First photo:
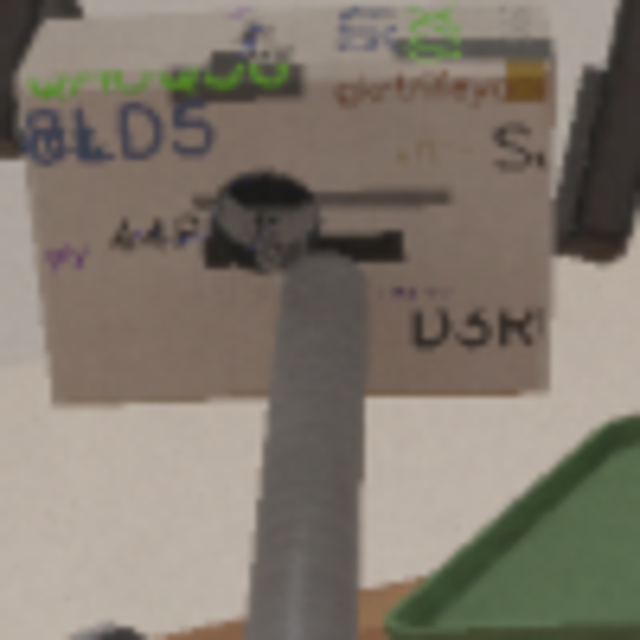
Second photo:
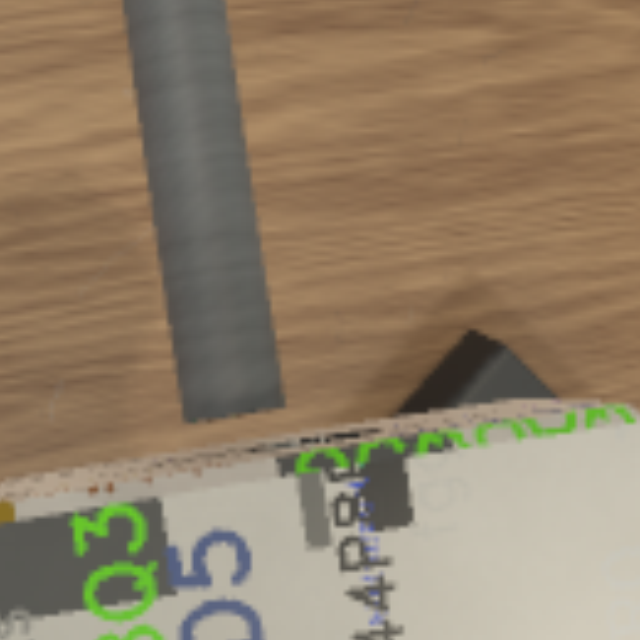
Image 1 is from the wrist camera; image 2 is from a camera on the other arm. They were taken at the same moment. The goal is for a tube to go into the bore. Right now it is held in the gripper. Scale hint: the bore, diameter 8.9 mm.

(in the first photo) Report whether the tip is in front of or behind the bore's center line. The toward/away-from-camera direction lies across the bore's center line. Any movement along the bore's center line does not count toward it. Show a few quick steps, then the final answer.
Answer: The first photo: tip at (324, 291), bore at (264, 222)
The second photo: tip at (235, 415), bore at (314, 440)
Let g be the gap along the axis, d the offset away from the first photo's camera, and s the offset to the right in the first photo
s ≈ 5.3 mm
In the first photo it looks 4.7 mm out along the axis: 0.39 g + 0.92 d - 0.04 s = 4.7
In the second photo it looks 2.5 mm out along the axis: 1.0 g + 0.05 d = 2.5
Solving: g = 2.3 mm, d = 4.4 mm
So: behind
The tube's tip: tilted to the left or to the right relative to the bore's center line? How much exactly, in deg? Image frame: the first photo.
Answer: left, 1 deg
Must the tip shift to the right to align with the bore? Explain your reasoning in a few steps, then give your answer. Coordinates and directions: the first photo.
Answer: Tip at (324, 291), bore at (264, 222)
Gap along the axis ≈ 2.2 mm
Pushed straight in, it lands at (325, 279)
Its miss has a component of 68.1 px to the right
Scale that way ≈ 12.79 px/mm
Offset = 68.1 / 12.79 = 5.3 mm
So: no
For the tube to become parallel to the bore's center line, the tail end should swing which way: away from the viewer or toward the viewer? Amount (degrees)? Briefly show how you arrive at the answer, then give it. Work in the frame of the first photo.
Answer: Tip at (324, 291)
30 mm back along its center line: (310, 494)
If it were straight, that would be at (308, 477)
The difference has a component of 16.9 px away from the viewer
At about 12.99 px/mm, that's 16.9 / 12.99 = 1.3 mm
Its tail end leans asin(1.3 / 30) = 2° that way, so its tip points toward the viewer
So: toward, 2 deg
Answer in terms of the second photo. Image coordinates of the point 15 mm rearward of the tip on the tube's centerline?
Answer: (201, 195)
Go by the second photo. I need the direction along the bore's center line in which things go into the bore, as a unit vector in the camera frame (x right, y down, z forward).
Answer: [0.14, 0.98, 0.15]
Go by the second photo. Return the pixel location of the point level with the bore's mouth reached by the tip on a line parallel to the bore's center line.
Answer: (240, 448)
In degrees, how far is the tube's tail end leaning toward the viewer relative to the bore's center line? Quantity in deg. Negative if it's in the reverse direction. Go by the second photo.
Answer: -3
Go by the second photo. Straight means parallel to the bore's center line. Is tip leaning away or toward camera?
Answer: toward
